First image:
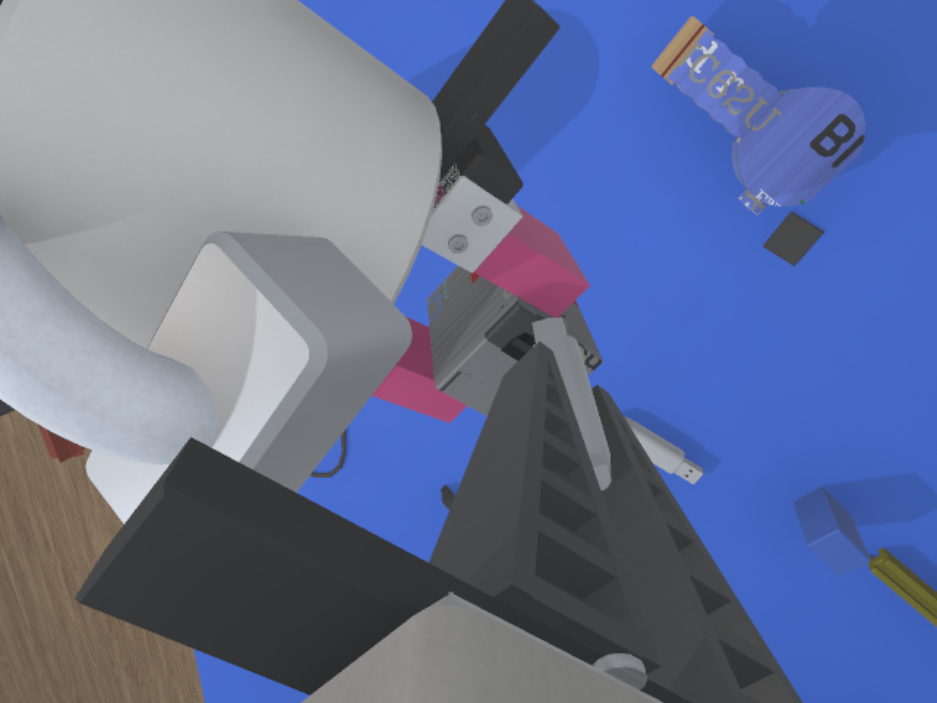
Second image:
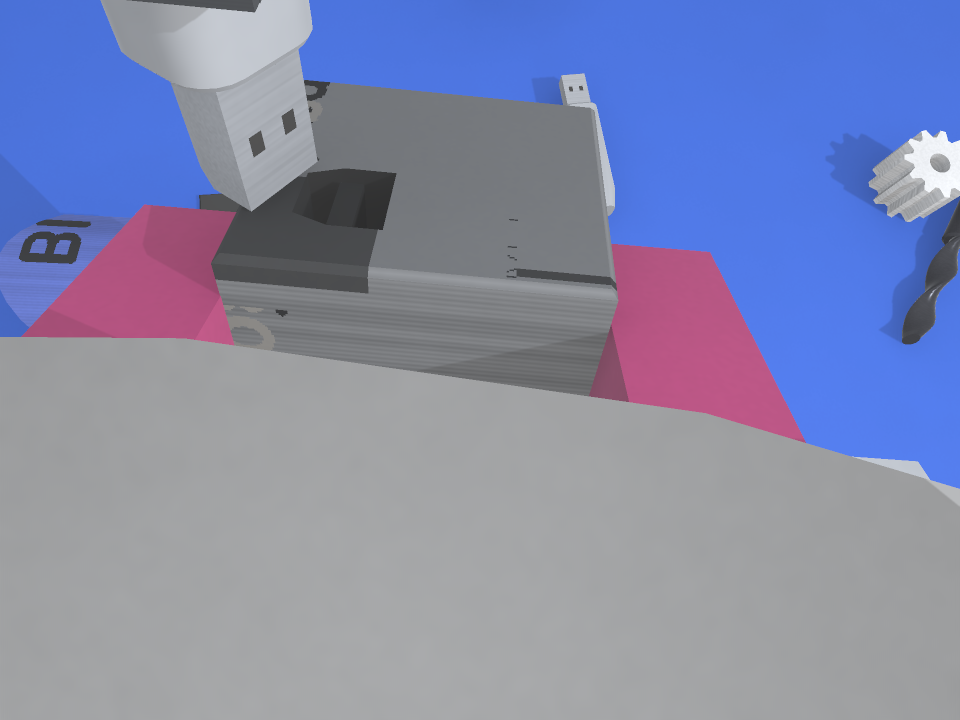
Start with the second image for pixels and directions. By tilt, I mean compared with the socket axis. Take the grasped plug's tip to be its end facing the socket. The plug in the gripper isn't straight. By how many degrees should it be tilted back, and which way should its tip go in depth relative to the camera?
7.8°, tip toward the camera
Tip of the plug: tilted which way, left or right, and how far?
2.7° to the right
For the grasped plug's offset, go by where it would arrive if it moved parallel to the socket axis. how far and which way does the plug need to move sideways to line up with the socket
7.3 mm right
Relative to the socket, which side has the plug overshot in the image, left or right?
Left
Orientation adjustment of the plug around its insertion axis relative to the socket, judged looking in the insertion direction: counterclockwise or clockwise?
counterclockwise
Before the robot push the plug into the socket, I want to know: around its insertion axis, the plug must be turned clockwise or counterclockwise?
Counterclockwise
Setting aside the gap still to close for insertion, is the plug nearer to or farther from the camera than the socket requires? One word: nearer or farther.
farther
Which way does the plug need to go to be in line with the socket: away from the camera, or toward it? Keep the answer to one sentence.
It needs to go toward the camera.
